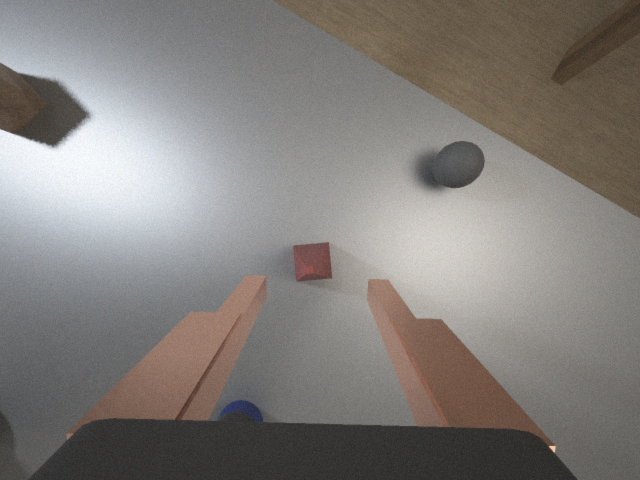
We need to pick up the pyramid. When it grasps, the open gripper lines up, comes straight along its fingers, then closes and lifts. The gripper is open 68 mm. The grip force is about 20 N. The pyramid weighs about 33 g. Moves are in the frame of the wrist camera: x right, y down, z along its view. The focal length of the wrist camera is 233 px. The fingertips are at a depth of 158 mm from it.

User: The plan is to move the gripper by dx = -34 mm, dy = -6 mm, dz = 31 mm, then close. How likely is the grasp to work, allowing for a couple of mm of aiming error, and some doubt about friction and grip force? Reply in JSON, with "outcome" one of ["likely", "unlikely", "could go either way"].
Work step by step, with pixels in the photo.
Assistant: Open fingertips: (233, 271) and (317, 273)
Their height above the table: 34 mm
Way in: a finger hits the pyramid at (317, 275).
Answer: {"outcome": "unlikely"}

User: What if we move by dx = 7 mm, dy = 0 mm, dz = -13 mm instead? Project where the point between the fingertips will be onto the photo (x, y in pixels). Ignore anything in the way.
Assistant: (328, 291)

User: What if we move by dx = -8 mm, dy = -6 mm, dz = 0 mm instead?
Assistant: (304, 279)

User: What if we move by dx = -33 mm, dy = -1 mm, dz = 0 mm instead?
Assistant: (267, 286)

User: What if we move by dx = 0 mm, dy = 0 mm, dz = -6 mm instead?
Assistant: (317, 289)
